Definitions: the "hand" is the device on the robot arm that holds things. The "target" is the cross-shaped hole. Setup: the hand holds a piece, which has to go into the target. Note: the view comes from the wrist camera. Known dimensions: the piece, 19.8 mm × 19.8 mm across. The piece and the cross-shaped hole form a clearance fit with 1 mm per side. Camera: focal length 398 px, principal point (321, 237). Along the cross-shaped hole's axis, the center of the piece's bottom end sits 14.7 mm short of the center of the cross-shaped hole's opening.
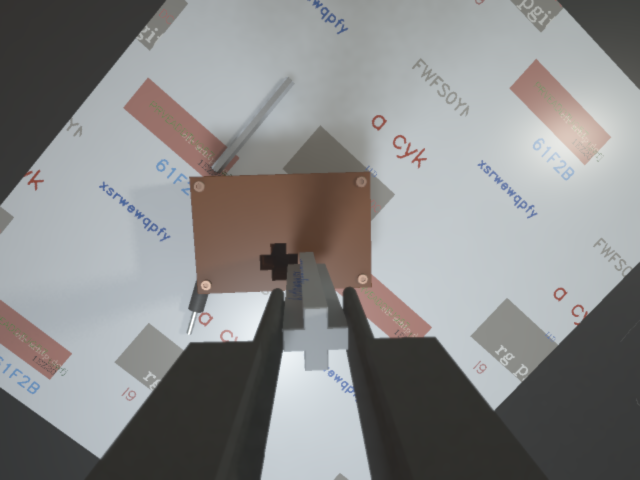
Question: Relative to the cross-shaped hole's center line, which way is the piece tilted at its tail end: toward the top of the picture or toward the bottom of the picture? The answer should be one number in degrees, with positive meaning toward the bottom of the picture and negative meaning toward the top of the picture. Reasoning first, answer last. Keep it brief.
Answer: Tip at (306, 270)
50 mm back along its center line: (310, 296)
If it were straight, that would be at (307, 296)
The difference has a component of 0.1 px toward the top of the picture
At about 2.36 px/mm, that's 0.1 / 2.36 = 0.0 mm
Its tail end leans asin(0.0 / 50) = 0° that way
Final answer: 0
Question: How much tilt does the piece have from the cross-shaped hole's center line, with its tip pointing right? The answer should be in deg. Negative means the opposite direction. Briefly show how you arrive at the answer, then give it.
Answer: Tip at (306, 270)
50 mm back along its center line: (310, 296)
If it were straight, that would be at (307, 296)
The difference has a component of 2.8 px right
At about 2.43 px/mm, that's 2.8 / 2.43 = 1.2 mm
Its tail end leans asin(1.2 / 50) = 1° that way, so its tip points left
Final answer: -1
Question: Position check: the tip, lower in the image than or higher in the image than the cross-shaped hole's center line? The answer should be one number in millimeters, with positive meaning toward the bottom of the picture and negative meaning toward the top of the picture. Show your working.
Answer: Tip at (306, 270), cross-shaped hole at (279, 261)
Gap along the axis ≈ 14.7 mm
Pushed straight in, it lands at (306, 264)
Its miss has a component of 3.0 px toward the bottom of the picture
Scale that way ≈ 1.72 px/mm
Offset = 3.0 / 1.72 = 1.7 mm
Final answer: 1.7
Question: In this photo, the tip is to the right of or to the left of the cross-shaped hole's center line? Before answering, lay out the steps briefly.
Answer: Tip at (306, 270), cross-shaped hole at (279, 261)
Gap along the axis ≈ 14.7 mm
Pushed straight in, it lands at (306, 264)
Its miss has a component of 27.4 px right
Scale that way ≈ 1.76 px/mm
Offset = 27.4 / 1.76 = 15.6 mm
Final answer: Right
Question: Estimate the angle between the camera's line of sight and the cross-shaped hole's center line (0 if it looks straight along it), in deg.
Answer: 12
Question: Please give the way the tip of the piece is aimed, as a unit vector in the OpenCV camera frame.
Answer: [-0.07, -0.14, 0.99]
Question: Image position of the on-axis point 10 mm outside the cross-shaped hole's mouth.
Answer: (277, 265)
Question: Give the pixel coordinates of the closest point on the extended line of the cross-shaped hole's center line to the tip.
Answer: (277, 267)
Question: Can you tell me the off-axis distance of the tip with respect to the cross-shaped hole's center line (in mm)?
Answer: 15.7
